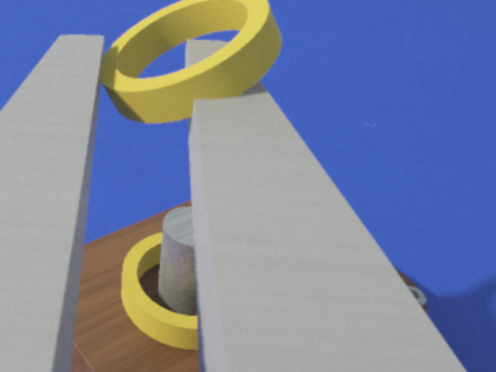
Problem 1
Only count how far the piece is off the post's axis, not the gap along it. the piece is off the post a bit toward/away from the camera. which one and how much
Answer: toward, 12.4 mm

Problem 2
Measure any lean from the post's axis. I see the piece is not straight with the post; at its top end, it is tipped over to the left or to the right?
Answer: It is tipped to the left.

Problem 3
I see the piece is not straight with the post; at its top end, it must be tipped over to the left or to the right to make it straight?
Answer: It must be tipped to the right.

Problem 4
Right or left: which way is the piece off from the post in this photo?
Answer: It's off to the left.

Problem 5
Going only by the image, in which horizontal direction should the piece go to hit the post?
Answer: Rightward

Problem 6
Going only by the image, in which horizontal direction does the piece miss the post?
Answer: Leftward
